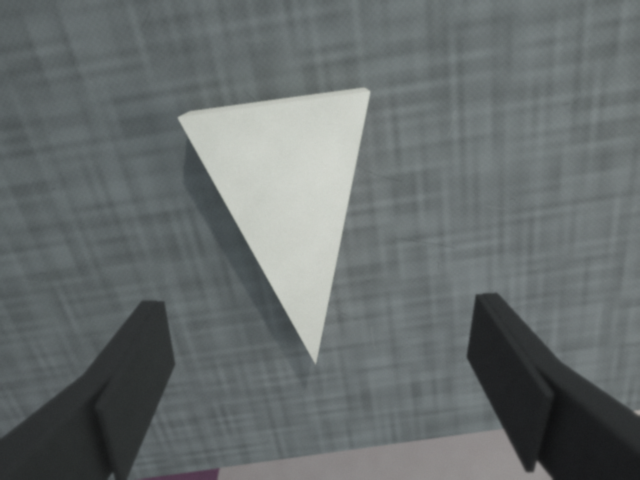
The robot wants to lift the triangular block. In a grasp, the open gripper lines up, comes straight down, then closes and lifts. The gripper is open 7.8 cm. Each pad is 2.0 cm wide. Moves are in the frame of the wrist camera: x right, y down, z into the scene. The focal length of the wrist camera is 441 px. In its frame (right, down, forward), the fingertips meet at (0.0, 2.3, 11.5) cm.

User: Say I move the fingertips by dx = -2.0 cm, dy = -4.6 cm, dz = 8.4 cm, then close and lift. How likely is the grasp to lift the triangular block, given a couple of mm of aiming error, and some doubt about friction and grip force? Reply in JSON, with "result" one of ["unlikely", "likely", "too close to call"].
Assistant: {"result": "likely"}
